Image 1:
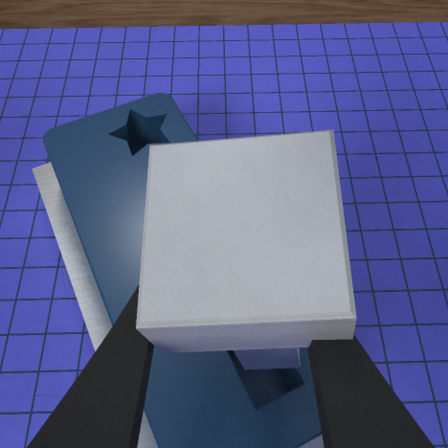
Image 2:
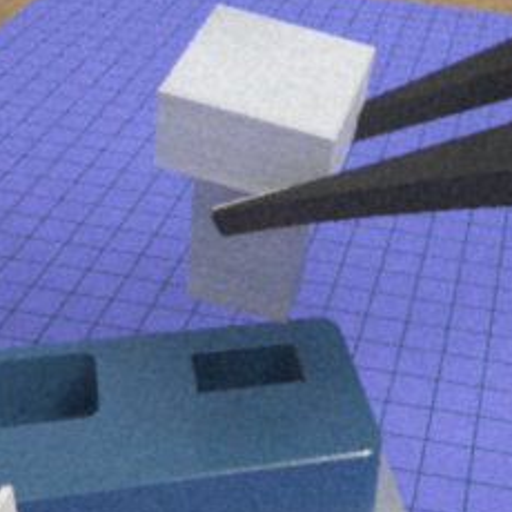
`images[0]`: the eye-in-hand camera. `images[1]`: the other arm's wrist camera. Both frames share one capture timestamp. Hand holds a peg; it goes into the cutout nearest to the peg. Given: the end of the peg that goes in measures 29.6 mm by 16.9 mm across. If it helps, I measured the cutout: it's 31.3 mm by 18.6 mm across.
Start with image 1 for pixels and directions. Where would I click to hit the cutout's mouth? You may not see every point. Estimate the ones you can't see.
(258, 353)

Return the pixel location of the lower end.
(270, 319)

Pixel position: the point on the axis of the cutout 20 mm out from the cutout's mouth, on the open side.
(261, 331)

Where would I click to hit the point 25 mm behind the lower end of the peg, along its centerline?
(263, 295)

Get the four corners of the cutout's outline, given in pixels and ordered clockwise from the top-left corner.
(216, 326), (261, 305), (304, 382), (256, 407)

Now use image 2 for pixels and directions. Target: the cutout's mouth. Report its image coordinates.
(247, 365)

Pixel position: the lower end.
(245, 289)

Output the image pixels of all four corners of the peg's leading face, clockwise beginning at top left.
(205, 257), (302, 284), (286, 323), (186, 295)

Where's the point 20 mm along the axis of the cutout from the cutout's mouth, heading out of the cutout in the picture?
(247, 312)

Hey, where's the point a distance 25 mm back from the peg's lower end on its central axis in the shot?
(253, 224)

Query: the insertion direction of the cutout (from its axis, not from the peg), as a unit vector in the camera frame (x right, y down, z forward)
[-0.08, 0.81, 0.59]

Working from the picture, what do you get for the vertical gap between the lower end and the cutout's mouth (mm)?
26

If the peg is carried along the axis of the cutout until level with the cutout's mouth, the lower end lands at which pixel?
(245, 359)

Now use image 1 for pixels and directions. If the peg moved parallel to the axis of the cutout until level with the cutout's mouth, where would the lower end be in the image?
(266, 349)

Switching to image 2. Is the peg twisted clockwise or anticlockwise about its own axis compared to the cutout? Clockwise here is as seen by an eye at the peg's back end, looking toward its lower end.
clockwise

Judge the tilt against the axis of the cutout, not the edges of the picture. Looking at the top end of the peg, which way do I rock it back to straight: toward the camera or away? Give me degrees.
Away from the camera, 10°

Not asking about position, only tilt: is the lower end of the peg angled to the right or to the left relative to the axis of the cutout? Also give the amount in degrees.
5 degrees left

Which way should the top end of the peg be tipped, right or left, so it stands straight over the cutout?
It should be tipped left.
